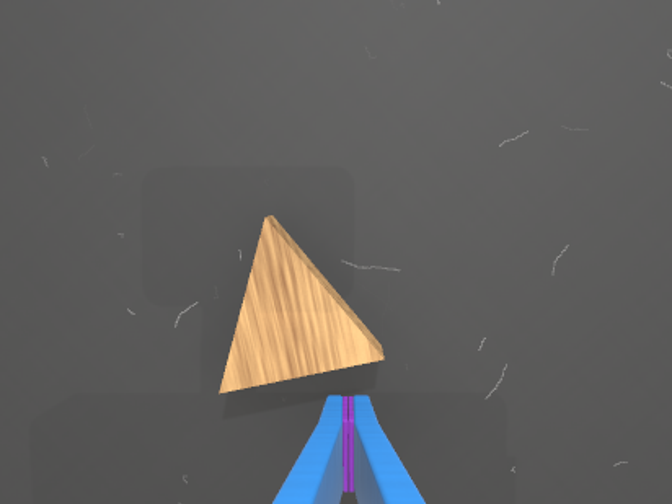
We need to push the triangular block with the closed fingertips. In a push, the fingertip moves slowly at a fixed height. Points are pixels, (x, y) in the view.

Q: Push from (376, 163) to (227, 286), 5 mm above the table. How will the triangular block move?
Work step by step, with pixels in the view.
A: In the view, it goes mostly left.
The center of mass is at (291, 318).
The push's line passes above the center of mass.
Pushing left, above the center of mass, turns it counterclockwise.
Answer: It slides, and turns counterclockwise by about 60° (seen from above).
